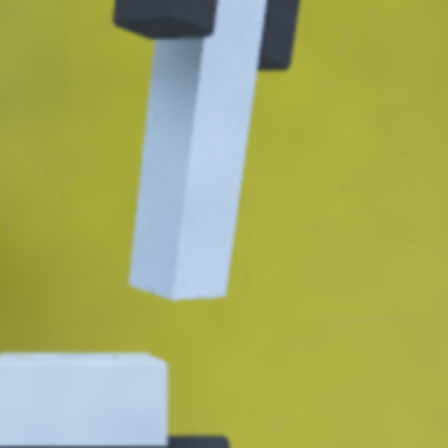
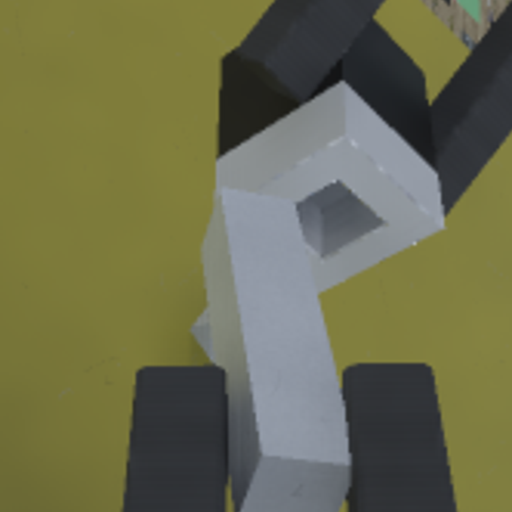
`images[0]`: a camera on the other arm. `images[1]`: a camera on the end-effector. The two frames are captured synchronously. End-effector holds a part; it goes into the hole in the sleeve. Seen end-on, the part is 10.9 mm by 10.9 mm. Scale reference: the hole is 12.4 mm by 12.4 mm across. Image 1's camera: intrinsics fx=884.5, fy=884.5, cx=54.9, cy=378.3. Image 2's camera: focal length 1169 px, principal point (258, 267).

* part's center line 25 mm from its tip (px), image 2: (267, 337)
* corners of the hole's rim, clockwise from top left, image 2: (274, 218), (337, 181), (386, 225), (323, 259)
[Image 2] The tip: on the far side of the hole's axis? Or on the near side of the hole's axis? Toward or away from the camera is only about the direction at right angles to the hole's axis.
near side
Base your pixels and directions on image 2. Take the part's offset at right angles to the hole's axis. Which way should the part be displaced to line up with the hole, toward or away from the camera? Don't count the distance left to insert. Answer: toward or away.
away
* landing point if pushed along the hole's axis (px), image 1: (175, 356)
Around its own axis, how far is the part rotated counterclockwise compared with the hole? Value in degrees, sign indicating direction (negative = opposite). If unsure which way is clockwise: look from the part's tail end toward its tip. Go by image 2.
33
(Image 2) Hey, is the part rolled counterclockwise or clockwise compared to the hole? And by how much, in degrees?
33 degrees counterclockwise
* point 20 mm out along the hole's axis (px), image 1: (76, 229)
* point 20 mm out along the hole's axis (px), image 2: (334, 322)
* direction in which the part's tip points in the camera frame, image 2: [-0.11, -0.60, 0.80]
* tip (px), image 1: (176, 290)
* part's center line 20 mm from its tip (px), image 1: (192, 162)
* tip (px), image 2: (247, 225)
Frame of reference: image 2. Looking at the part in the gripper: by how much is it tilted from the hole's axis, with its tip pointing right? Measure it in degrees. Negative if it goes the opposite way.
-7
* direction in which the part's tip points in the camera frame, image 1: [-0.08, 0.95, 0.30]
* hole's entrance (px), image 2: (330, 222)
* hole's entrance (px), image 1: (75, 357)
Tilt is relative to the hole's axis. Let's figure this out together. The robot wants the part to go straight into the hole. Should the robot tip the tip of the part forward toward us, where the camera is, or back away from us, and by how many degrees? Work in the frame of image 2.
Forward toward us, 12 degrees.
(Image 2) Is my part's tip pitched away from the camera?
Yes.
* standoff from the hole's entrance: 10.6 mm
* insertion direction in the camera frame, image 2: [0.01, -0.75, 0.66]
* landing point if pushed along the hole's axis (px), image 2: (248, 173)
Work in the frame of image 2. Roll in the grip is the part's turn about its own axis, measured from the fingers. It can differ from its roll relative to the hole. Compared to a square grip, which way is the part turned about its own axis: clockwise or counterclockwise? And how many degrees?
16 degrees clockwise
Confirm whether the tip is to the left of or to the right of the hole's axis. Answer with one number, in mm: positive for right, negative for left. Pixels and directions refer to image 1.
15.9
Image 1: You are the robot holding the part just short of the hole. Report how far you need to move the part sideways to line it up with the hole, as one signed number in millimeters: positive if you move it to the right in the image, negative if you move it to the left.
-15.9 mm
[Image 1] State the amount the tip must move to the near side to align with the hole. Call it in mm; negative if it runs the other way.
4.2
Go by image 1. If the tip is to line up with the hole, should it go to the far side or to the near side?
near side
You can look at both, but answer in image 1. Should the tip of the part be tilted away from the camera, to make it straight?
No
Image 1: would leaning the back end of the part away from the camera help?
yes
